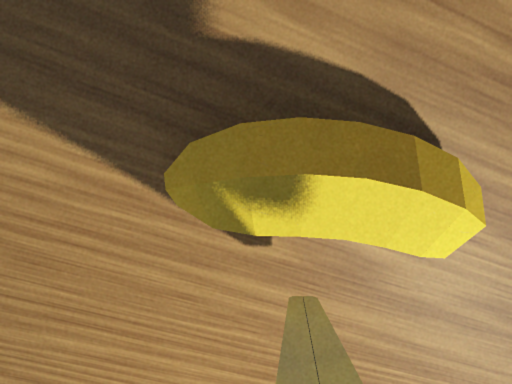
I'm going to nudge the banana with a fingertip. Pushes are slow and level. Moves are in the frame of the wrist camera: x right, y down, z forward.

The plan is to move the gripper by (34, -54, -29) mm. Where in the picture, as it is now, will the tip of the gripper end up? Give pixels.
(465, 109)

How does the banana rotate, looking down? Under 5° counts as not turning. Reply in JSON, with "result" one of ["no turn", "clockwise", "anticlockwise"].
{"result": "anticlockwise"}
